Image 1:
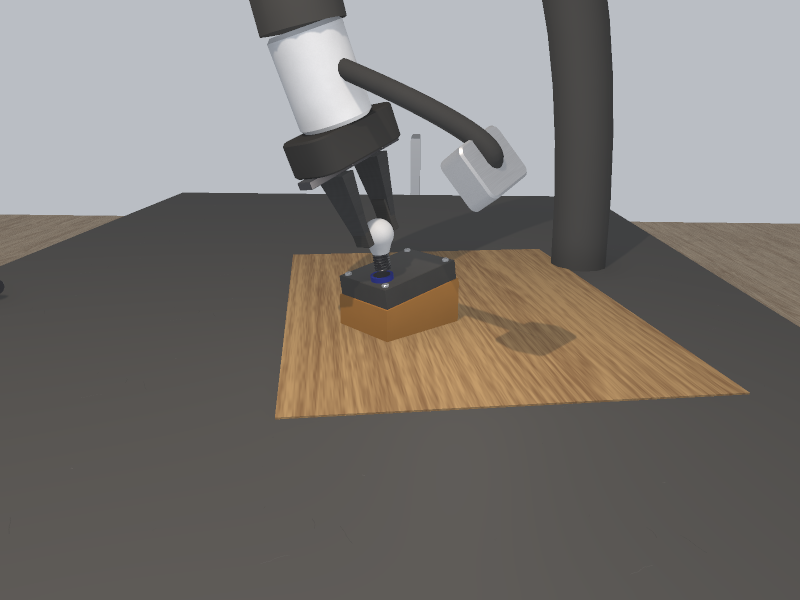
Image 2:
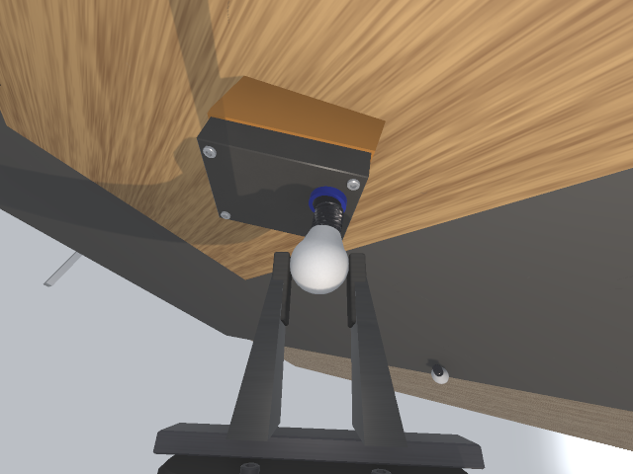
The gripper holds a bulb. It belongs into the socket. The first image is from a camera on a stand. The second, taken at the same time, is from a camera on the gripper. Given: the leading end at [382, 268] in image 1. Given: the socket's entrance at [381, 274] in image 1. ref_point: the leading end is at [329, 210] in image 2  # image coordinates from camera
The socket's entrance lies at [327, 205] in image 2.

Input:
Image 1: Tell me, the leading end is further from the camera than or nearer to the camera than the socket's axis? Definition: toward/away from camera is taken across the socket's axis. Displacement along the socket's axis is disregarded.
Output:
Nearer
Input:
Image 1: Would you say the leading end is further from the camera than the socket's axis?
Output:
No
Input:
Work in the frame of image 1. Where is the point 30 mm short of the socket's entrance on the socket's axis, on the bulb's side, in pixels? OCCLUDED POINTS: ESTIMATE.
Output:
[377, 239]
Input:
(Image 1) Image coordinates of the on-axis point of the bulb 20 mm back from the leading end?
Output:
[379, 245]
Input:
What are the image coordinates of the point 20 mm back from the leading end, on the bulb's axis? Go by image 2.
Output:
[322, 245]
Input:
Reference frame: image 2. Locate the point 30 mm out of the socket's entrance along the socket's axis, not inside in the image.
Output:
[316, 256]
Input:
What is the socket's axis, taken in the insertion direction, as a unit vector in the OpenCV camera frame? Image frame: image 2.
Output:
[0.19, -0.83, 0.53]
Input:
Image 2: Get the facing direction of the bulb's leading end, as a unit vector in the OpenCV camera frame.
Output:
[0.19, -0.83, 0.53]
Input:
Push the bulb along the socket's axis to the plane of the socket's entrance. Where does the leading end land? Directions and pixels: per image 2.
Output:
[331, 200]
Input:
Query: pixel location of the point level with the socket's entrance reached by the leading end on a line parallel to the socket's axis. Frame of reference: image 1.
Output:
[383, 276]
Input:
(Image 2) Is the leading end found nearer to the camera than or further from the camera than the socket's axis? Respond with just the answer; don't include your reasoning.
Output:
Nearer
